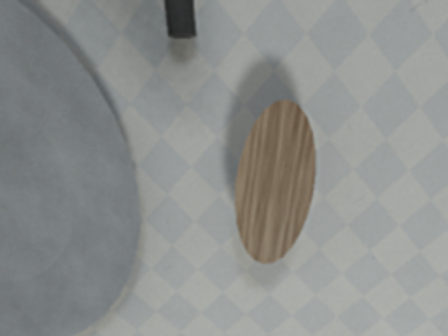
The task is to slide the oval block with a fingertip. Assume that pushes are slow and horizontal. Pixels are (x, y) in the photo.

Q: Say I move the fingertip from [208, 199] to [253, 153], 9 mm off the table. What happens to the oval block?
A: It slides, and turns clockwise by about 20° (seen from above).
